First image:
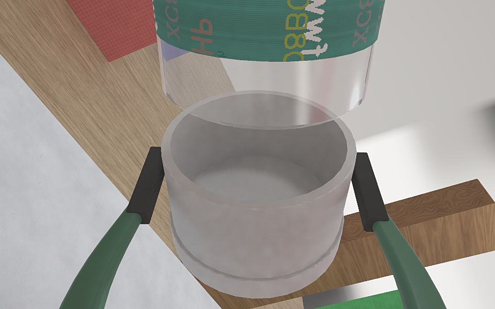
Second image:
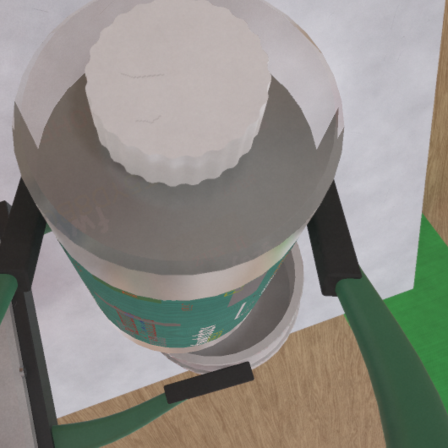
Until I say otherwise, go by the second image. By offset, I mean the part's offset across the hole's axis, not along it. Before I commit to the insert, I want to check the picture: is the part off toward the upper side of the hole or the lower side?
It's off toward the lower side in the picture.

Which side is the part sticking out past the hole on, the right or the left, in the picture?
left

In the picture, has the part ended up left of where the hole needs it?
Yes

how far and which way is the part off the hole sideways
11.3 mm left

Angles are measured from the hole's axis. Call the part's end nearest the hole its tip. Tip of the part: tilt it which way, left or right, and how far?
7° to the right

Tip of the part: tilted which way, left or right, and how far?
7° to the left

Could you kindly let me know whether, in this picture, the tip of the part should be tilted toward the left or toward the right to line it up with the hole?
The tip should be tilted toward the right.
